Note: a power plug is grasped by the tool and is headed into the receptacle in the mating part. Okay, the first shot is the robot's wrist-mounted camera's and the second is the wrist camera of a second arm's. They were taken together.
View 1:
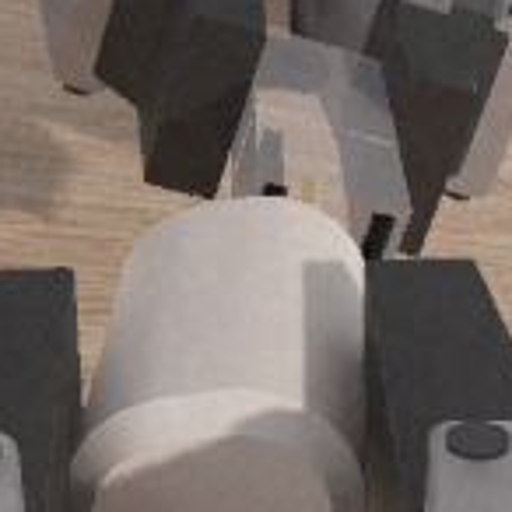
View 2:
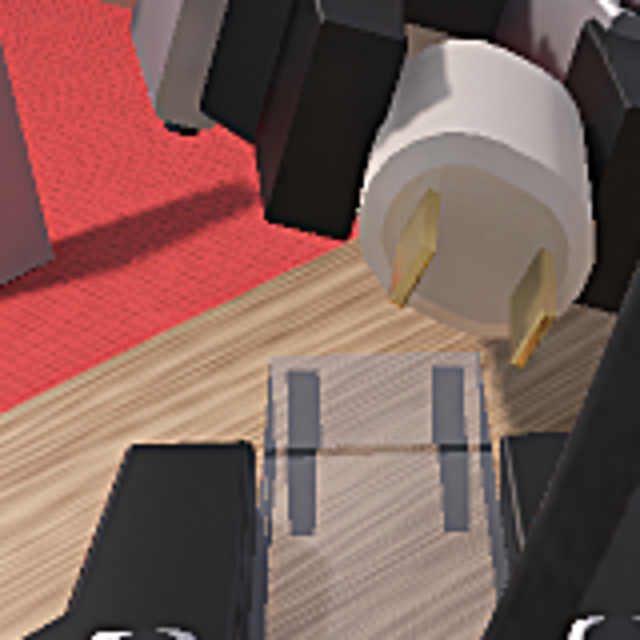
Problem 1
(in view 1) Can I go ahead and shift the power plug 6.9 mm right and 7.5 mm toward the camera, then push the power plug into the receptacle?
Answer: No. That move goes the wrong way. Swing the power plug's rear end 4° right, pivoting on its tip. Twist it 29° clockwise, as seen from its rear end. Shift the power plug 6.9 mm right and 7.5 mm away from the camera. Then push it straight in.
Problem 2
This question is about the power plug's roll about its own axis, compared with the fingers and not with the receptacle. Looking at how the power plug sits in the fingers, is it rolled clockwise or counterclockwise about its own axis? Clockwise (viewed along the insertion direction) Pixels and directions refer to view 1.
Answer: Counterclockwise
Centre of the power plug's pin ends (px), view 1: (256, 211)
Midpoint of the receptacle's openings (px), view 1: (321, 229)
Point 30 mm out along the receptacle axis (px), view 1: (333, 355)
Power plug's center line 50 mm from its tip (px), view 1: (220, 456)
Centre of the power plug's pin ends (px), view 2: (472, 309)
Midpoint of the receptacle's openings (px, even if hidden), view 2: (376, 406)
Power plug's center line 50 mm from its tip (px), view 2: (480, 149)
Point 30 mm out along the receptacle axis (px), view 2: (372, 281)
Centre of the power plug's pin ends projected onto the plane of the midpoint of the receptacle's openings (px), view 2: (479, 356)
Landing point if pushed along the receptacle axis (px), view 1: (255, 171)
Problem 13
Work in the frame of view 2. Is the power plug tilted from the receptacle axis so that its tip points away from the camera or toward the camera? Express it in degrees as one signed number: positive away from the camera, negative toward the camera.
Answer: -1
